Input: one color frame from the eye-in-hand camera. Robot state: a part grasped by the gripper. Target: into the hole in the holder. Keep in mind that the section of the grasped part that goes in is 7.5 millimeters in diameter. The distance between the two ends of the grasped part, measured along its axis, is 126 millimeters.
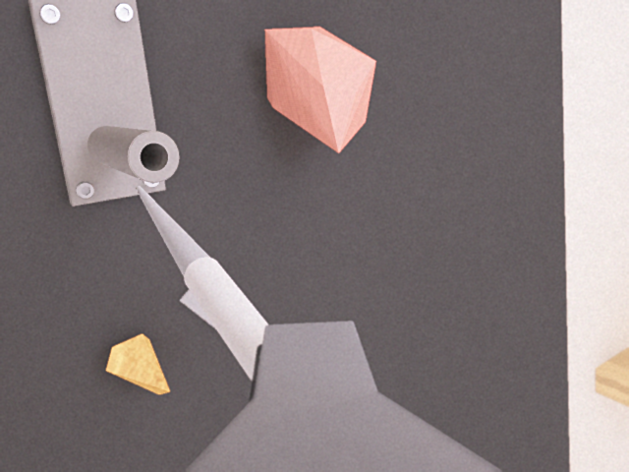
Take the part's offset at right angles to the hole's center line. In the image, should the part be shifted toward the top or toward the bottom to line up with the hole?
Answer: Toward the top
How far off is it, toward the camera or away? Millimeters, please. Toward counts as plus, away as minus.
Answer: +1.9 mm
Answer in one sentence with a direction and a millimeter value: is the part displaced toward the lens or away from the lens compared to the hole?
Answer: It is displaced 1.9 mm toward the lens.
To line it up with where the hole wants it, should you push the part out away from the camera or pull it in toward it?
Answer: Push out
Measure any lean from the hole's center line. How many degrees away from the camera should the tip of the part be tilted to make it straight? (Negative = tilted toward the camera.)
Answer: 7°
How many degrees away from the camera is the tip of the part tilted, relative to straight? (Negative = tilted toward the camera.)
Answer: -7°
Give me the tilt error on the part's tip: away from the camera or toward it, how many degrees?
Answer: Toward the camera, 7°
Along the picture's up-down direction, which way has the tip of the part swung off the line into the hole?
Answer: Upward
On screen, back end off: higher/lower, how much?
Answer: Lower, 14°
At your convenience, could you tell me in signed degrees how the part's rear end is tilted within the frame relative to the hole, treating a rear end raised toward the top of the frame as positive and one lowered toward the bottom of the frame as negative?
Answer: -14°
